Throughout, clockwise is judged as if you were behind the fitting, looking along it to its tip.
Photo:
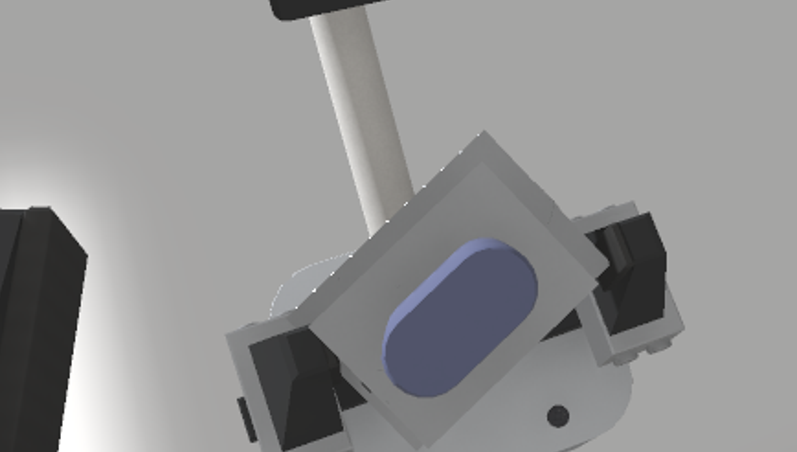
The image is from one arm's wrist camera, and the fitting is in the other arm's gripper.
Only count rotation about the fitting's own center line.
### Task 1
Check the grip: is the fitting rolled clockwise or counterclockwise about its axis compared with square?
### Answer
Clockwise

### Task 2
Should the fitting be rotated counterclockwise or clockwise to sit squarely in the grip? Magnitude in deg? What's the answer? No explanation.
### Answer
Counterclockwise, 26°
